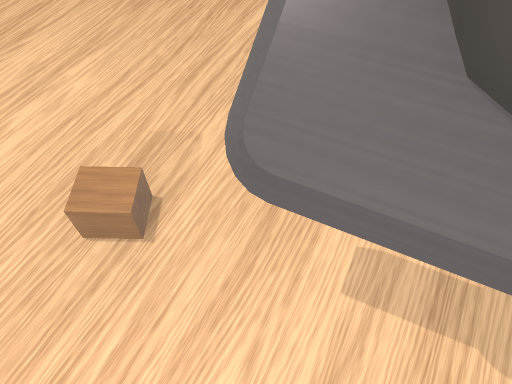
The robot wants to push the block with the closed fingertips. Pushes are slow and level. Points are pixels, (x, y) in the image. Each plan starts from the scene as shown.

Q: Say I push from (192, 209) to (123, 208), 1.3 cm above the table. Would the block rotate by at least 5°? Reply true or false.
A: false

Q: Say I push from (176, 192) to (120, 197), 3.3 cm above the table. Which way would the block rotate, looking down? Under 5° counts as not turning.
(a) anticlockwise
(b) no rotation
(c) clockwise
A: c

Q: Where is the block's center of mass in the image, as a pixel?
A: (112, 203)

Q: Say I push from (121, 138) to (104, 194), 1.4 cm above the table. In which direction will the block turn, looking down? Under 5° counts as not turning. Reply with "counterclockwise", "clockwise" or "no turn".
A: counterclockwise

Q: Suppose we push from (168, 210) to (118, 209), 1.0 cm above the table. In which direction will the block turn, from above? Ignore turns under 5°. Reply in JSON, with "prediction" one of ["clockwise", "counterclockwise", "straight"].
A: {"prediction": "straight"}

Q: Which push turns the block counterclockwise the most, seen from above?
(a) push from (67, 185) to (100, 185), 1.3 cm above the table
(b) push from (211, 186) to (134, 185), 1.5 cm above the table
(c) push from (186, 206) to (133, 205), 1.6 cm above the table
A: (b)

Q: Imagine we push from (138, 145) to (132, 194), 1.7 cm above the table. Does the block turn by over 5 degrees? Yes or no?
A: Yes

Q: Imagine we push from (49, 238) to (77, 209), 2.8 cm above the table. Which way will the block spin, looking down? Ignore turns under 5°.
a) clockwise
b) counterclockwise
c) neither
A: a

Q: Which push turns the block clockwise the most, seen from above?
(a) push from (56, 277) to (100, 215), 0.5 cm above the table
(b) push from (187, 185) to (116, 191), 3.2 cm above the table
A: (a)

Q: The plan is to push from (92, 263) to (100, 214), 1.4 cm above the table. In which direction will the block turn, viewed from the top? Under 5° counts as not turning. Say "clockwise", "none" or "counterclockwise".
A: clockwise
